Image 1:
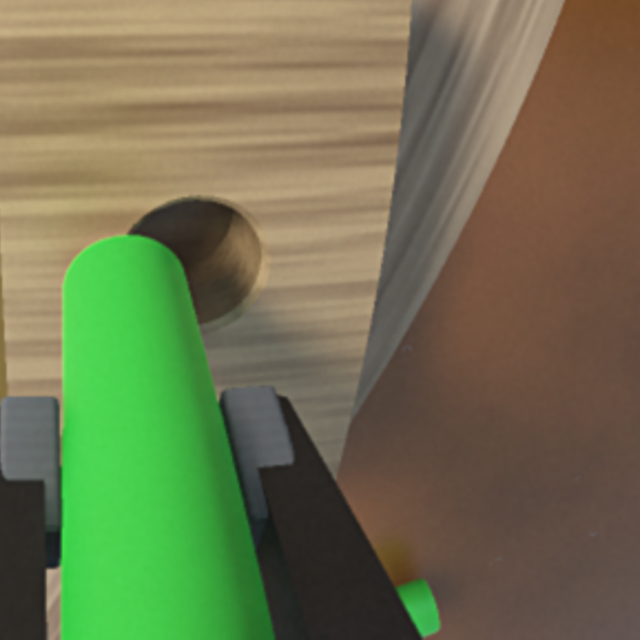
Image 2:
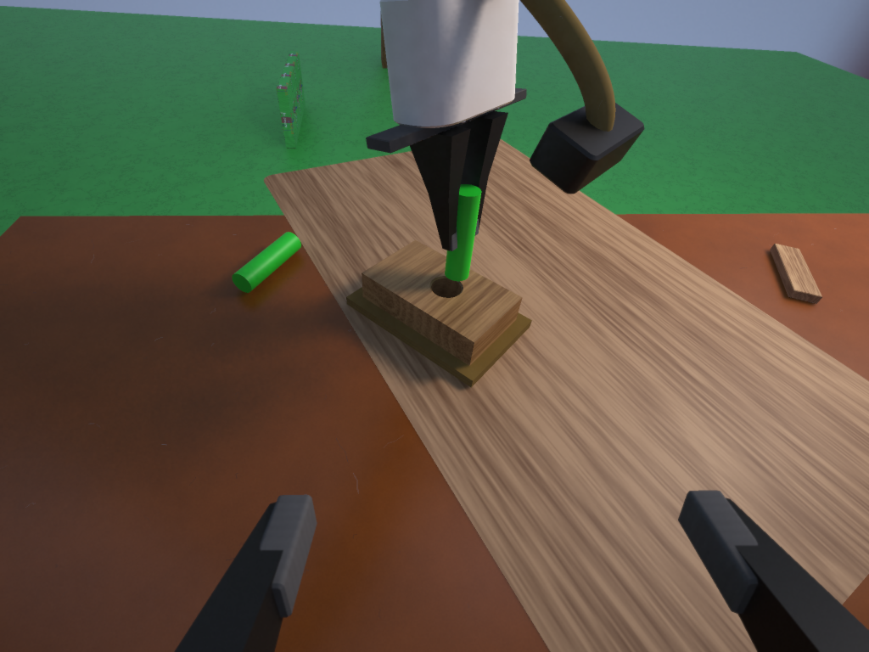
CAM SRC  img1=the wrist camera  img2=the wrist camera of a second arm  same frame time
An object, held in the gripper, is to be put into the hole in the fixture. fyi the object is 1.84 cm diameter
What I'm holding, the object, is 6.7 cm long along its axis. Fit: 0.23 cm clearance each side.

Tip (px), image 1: [124, 289]
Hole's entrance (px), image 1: [193, 269]
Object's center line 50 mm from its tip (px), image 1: [156, 553]
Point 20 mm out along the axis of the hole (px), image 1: [220, 339]
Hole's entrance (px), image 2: [446, 286]
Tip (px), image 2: [456, 274]
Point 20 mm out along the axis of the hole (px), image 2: [449, 265]
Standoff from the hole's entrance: 5.7 mm
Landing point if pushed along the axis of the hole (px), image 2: [455, 279]
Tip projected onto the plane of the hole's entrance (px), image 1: [120, 271]
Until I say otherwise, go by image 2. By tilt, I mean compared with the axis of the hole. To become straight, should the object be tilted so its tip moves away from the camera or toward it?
It should be tilted so its tip moves away from the camera.
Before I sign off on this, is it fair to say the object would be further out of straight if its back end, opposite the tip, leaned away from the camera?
Yes
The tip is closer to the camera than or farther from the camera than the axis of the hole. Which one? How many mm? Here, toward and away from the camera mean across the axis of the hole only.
Farther, 9.5 mm
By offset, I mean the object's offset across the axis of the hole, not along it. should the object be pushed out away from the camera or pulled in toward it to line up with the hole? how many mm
pulled in toward the camera, 9.5 mm
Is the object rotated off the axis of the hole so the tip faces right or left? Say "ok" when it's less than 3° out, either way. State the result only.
ok
